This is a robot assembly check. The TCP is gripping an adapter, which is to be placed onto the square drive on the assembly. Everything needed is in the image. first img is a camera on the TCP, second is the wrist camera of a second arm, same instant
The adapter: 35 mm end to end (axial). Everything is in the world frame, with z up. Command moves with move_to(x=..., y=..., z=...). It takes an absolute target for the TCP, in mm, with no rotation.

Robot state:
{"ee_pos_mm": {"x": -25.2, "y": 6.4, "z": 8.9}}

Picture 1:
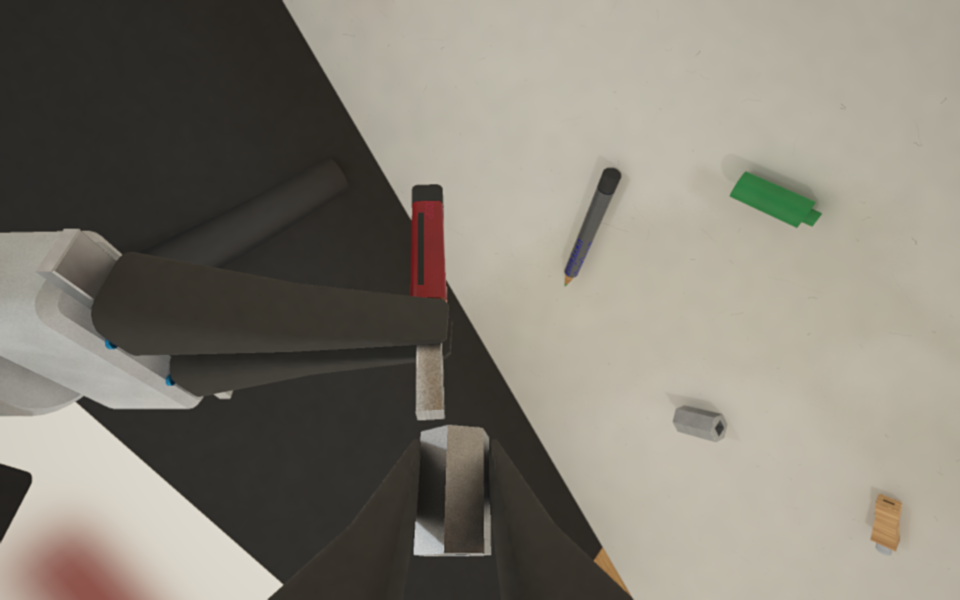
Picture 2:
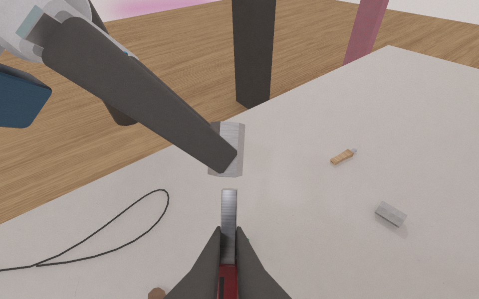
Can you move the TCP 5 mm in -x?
move_to(x=-30.2, y=6.4, z=8.9)
